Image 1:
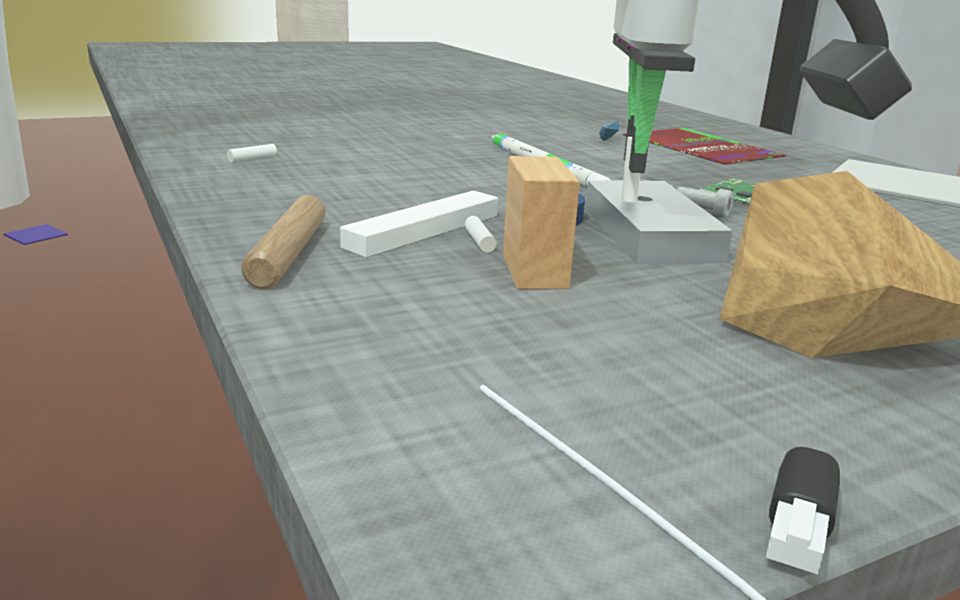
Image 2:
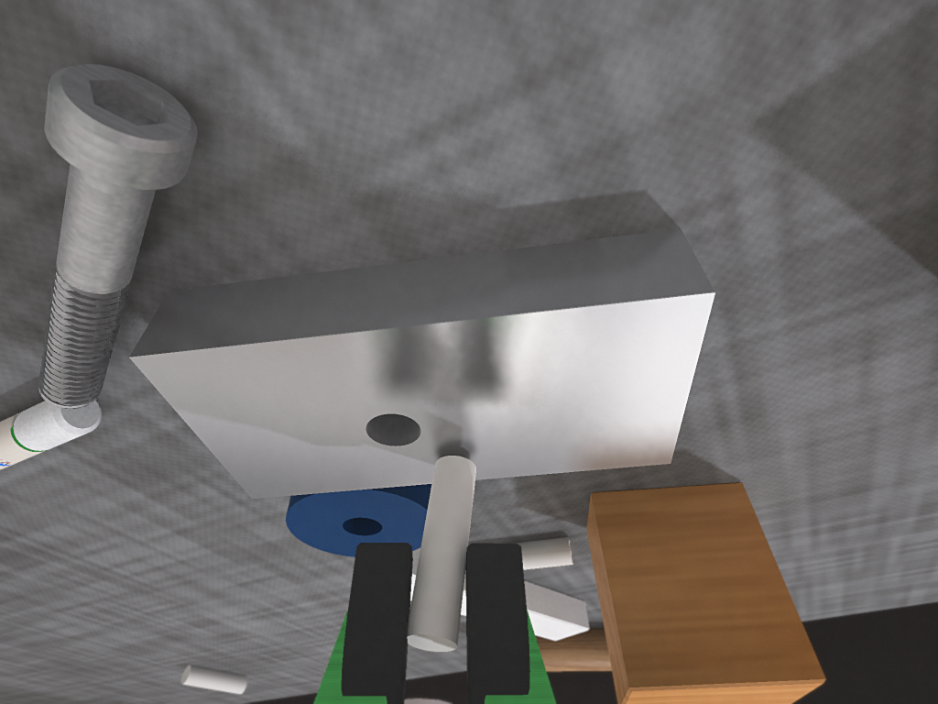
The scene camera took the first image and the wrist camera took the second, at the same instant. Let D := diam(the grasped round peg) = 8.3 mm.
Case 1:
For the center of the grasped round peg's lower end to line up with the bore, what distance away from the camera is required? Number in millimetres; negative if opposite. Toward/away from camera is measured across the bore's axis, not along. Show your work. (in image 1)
Image 1: leading end at [629, 200], bore at [643, 198]
Image 2: leading end at [455, 467], bore at [393, 430]
Let g be the gap along the axis, d the offset away from image 1's camera, and s the offset to the right in image 1
s ≈ -7.1 mm
In image 1 it looks -1.7 mm out along the axis: 0.97 g + 0.26 d = -1.7
In image 2 it looks 13.0 mm across the axis (right is positive): -1.0 d + 0.07 s = 13.0
Solving: g = 1.9 mm, d = -13.5 mm
So: +13.5

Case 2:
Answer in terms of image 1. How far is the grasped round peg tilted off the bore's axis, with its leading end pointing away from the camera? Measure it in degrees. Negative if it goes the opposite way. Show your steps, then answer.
If it were straight, the grasped round peg would be seen about 75° from end-on
It's seen about 81° from end-on
Its tail end leans 81 - 75 = 6° away from the camera, so its leading end points towards the camera
So: -6
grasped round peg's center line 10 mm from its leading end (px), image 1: [631, 181]
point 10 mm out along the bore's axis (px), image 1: [645, 180]
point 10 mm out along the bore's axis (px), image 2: [388, 477]
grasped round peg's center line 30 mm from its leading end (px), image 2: [432, 629]
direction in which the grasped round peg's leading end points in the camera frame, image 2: [0.10, -0.71, 0.70]
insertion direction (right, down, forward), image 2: [-0.02, -0.72, 0.70]
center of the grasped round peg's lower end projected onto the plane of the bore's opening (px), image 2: [455, 459]
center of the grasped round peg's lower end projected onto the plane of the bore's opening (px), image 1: [628, 204]
